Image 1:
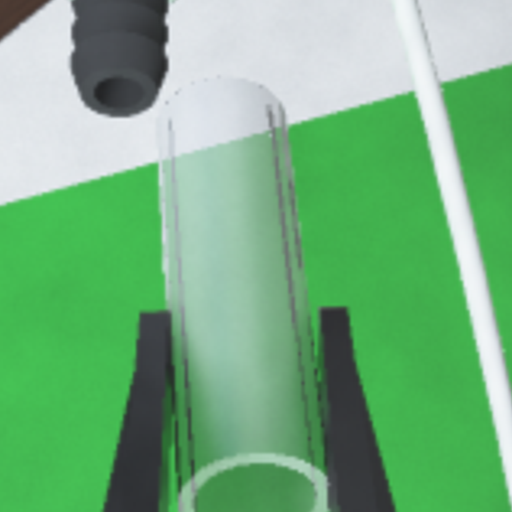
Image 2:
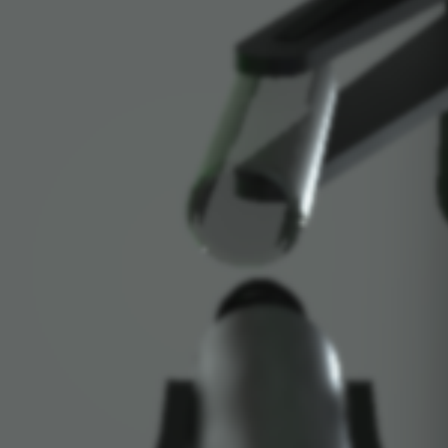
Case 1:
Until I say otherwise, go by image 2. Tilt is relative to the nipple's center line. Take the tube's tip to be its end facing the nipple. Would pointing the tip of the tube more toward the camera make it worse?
No
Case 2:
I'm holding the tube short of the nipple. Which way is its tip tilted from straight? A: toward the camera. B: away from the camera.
B
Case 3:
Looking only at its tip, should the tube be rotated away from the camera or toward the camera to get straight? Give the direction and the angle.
Toward the camera, 2°
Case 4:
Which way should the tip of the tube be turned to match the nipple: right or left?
Right
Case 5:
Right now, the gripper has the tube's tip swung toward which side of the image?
Left
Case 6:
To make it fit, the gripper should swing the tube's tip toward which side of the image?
Right
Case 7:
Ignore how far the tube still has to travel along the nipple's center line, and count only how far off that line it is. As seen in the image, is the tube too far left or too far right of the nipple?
Too far left
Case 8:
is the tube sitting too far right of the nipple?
no
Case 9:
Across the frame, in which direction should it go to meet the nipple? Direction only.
right
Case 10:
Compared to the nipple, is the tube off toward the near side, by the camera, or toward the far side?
Toward the near side, 10 mm.
